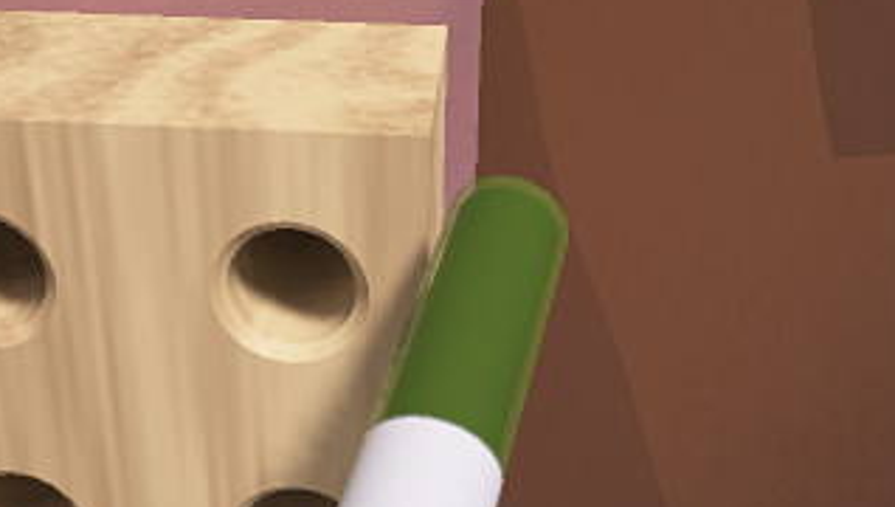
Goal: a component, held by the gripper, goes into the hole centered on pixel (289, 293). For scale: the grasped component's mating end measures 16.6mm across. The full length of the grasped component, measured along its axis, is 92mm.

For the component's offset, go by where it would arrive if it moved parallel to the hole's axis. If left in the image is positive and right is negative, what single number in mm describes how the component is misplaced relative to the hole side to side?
-28.3 mm
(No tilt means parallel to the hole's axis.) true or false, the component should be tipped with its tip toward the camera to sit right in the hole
false
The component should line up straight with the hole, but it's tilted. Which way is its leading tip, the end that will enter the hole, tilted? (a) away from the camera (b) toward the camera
b
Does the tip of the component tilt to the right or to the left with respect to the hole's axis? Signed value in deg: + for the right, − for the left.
8
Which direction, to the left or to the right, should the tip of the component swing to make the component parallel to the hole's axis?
left
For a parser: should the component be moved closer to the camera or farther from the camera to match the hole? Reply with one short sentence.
It should be moved farther from the camera.
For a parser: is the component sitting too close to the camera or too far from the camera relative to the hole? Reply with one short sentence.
It is too close to the camera.
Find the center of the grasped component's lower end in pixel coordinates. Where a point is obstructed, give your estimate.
[509, 221]
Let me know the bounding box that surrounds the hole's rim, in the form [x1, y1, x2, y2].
[224, 234, 354, 350]
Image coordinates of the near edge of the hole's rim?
[297, 235]
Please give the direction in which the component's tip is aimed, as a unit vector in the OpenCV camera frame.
[0.24, -0.68, 0.69]
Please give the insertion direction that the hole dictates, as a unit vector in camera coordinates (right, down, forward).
[0.07, -0.52, 0.85]
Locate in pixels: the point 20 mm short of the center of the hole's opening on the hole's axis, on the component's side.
[267, 367]
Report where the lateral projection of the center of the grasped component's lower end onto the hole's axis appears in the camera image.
[286, 304]
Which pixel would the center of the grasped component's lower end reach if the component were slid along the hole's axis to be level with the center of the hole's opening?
[510, 210]
